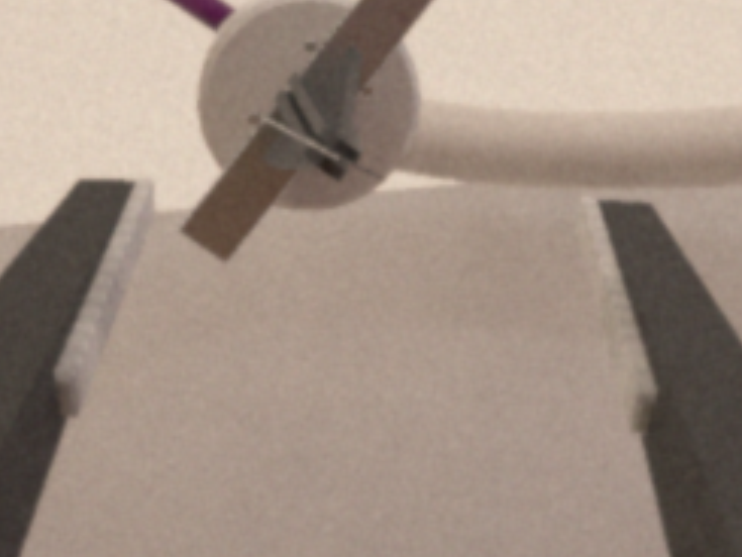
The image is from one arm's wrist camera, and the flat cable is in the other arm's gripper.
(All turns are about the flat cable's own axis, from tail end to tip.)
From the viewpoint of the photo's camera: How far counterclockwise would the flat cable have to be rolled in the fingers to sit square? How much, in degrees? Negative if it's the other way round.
-10.7
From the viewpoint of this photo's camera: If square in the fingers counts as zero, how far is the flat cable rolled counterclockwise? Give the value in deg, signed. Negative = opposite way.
10.7
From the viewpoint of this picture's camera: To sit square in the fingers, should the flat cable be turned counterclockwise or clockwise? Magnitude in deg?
10.7 degrees clockwise
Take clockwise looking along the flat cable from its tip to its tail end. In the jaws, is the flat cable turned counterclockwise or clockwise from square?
Counterclockwise
